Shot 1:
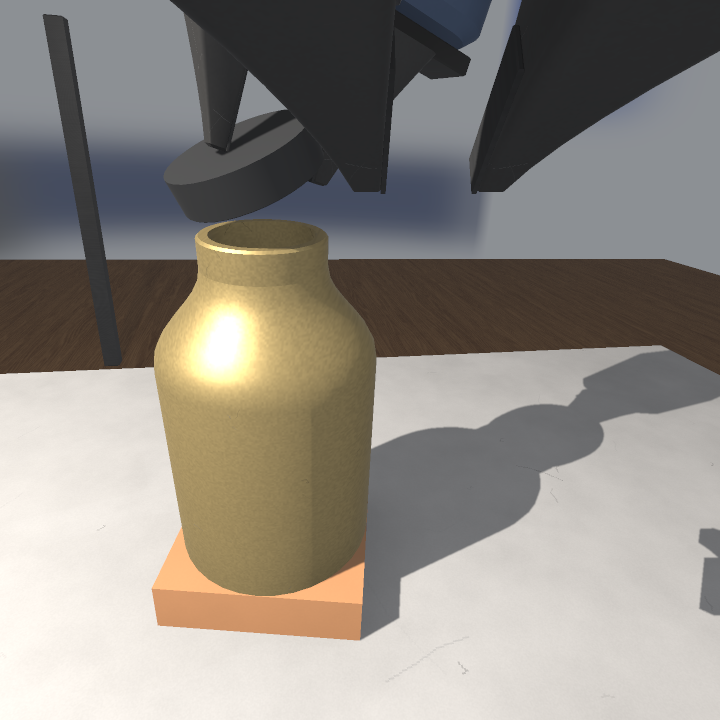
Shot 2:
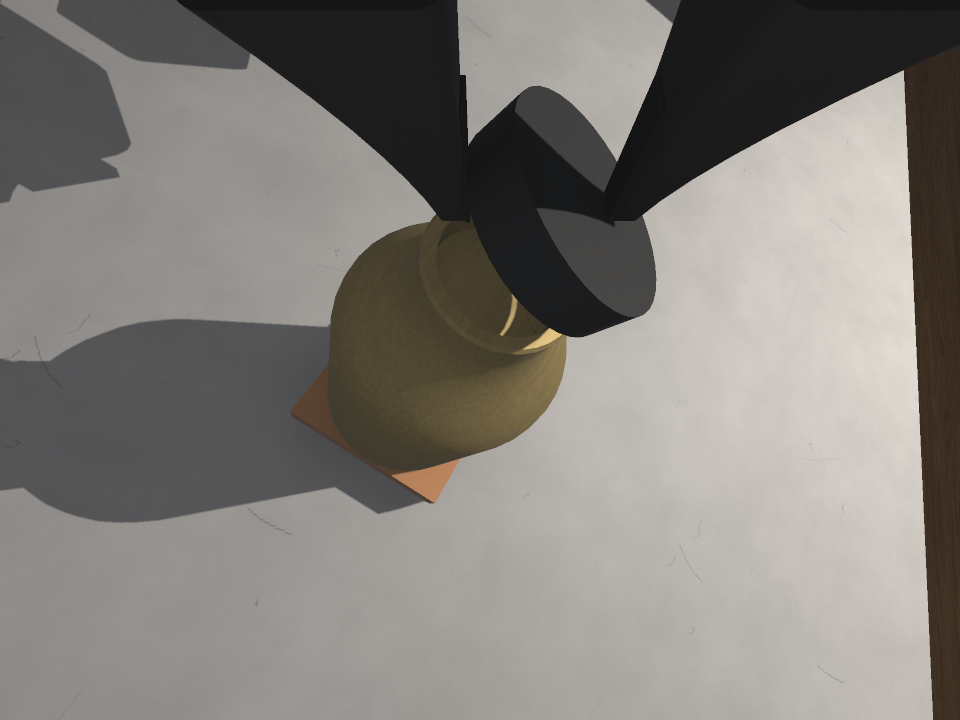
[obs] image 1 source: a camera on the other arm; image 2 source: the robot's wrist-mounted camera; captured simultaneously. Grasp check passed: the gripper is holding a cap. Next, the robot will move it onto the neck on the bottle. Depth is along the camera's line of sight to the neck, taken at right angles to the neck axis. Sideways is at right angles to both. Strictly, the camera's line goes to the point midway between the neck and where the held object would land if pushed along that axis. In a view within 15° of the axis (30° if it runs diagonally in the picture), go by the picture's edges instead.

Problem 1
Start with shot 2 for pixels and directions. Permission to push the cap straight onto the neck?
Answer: Not yet. Tilt the cap's tail end 18 deg to the left and 18 deg nearer to the camera, pivoting on its leading end. Move the cap 1.6 mm to the left and 1.3 mm nearer to the camera. Then push it straight on.
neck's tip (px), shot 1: [263, 233]
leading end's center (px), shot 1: [254, 181]
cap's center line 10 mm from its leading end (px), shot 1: [239, 151]
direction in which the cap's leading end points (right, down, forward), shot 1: [0.30, 0.70, 0.64]
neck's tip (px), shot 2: [507, 268]
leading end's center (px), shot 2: [546, 232]
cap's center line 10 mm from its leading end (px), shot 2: [586, 208]
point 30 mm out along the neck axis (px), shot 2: [569, 190]
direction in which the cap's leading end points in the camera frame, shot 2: [-0.69, 0.28, 0.67]
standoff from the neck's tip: 16.7 mm
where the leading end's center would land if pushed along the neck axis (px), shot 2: [515, 269]
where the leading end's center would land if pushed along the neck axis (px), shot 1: [257, 233]
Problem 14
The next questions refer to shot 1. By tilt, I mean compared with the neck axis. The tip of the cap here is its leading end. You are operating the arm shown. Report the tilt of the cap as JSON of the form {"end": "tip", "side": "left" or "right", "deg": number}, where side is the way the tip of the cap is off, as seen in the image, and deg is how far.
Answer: {"end": "tip", "side": "right", "deg": 22}
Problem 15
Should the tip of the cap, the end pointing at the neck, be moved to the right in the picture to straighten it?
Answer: No
